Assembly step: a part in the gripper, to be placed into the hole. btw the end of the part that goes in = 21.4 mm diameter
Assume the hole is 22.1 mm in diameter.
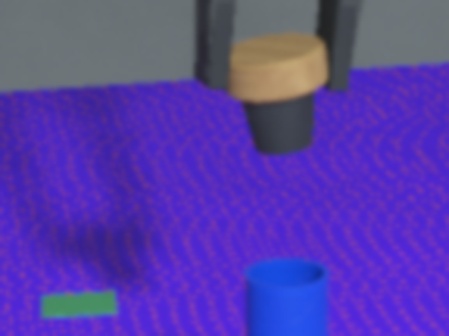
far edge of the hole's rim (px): [286, 259]
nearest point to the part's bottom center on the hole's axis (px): [285, 153]
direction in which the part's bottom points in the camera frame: [0.15, 0.88, 0.45]
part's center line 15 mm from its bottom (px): [277, 95]
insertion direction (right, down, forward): [0.03, 0.92, 0.39]
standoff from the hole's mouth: 3.67 cm
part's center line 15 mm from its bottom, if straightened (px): [283, 94]
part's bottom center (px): [284, 144]
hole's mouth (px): [286, 272]
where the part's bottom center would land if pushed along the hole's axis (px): [284, 262]
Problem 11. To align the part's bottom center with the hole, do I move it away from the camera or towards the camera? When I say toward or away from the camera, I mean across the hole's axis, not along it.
towards
